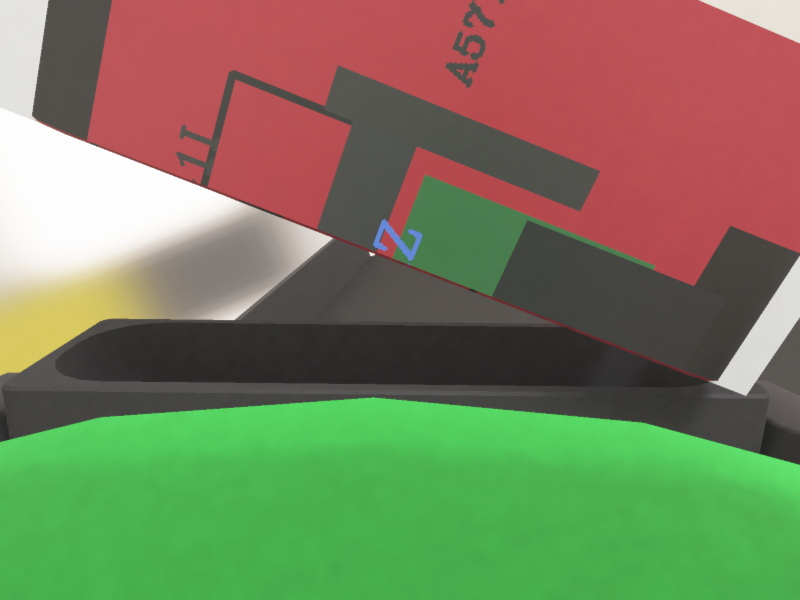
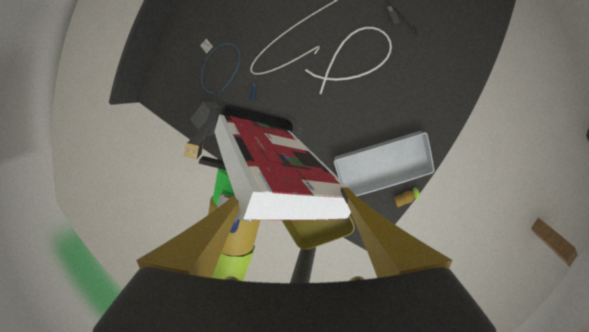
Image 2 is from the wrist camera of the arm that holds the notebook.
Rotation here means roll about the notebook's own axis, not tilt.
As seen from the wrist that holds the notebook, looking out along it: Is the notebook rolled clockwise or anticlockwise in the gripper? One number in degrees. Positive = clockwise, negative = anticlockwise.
24.4
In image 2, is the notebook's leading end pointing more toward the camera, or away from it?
Away
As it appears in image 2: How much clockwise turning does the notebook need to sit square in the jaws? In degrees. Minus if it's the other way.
-24.4
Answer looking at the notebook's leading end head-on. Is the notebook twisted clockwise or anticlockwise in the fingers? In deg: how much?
Anticlockwise, 24.4°
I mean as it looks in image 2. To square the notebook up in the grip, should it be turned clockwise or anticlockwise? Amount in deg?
Anticlockwise, 24.4°
